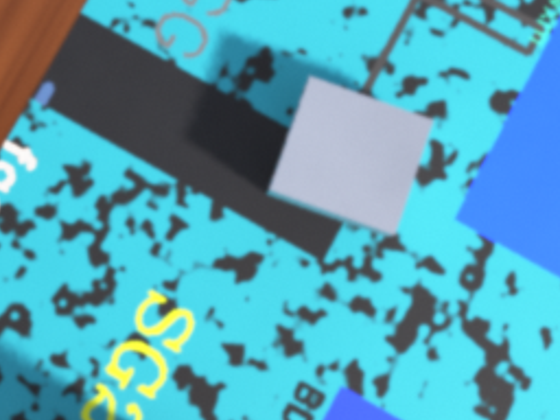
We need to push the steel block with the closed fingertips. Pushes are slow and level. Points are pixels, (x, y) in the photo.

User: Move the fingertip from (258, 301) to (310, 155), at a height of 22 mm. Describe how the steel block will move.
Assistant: It slides, and turns clockwise by about 30° (seen from above).
